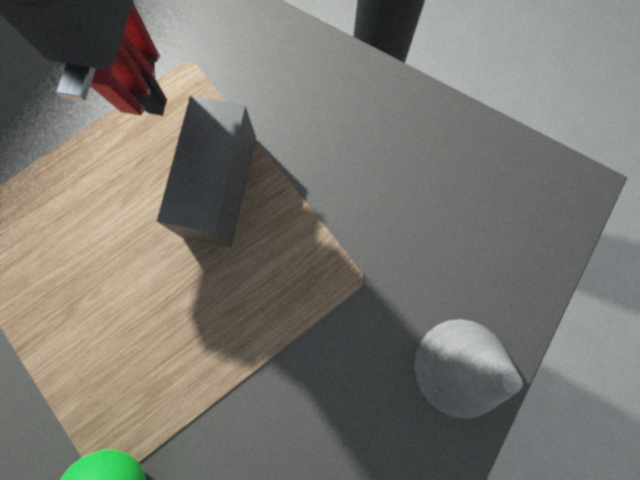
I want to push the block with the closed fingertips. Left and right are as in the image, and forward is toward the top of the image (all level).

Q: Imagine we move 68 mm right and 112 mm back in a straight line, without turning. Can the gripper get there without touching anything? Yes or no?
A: No
